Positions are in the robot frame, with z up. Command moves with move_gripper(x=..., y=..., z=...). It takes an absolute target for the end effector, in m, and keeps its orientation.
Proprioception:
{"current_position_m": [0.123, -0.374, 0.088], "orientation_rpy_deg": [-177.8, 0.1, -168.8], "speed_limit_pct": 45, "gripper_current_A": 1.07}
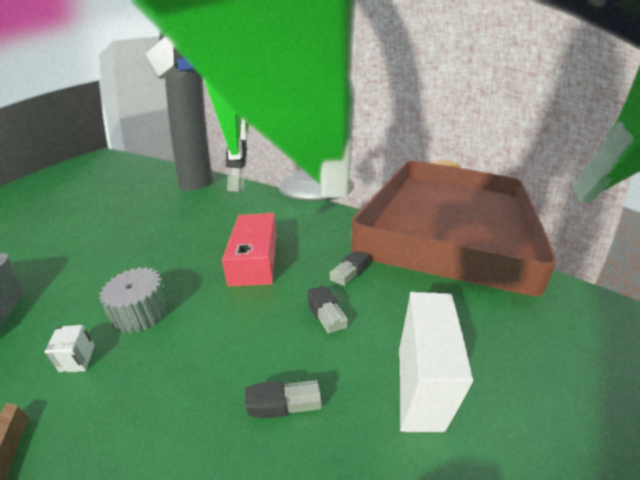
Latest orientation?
[-177.8, 0.1, -168.8]
